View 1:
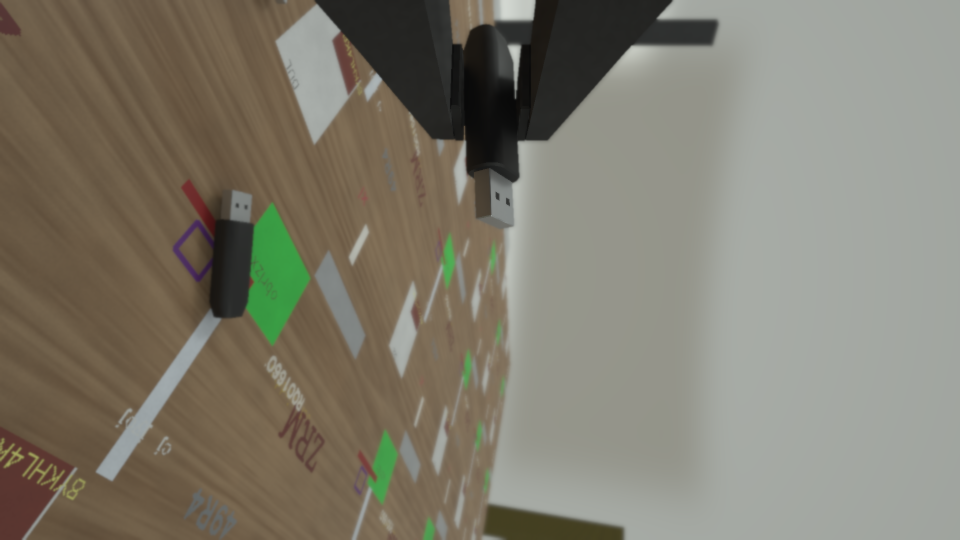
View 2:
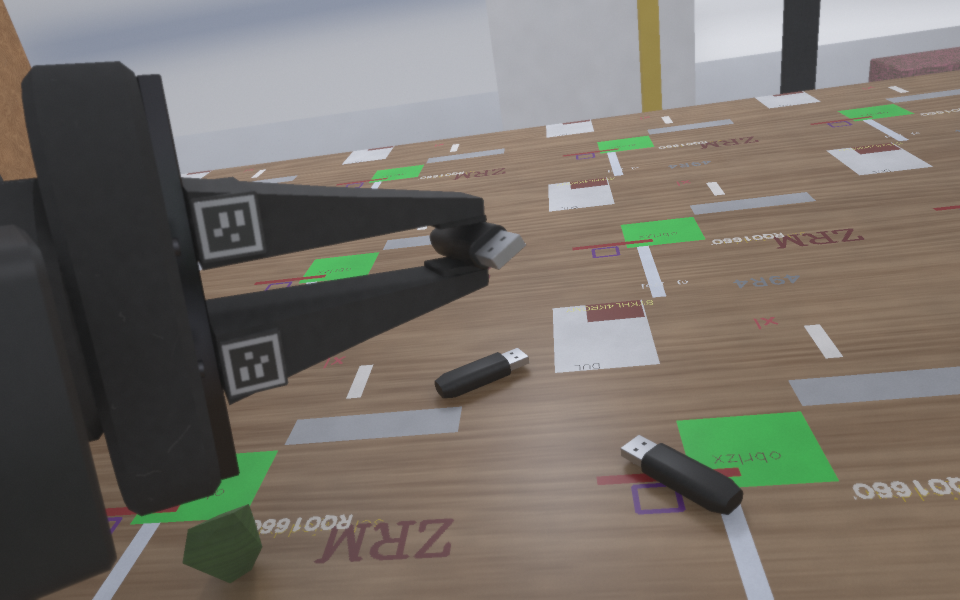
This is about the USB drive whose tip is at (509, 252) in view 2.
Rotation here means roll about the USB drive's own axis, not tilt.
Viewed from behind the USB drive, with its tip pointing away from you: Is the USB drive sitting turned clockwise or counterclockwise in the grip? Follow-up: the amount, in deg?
30.4 degrees clockwise
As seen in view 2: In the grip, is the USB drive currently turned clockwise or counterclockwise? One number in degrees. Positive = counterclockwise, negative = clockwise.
30.4
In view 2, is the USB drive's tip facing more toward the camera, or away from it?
toward
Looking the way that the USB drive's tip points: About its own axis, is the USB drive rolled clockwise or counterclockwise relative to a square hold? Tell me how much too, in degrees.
30.4 degrees clockwise
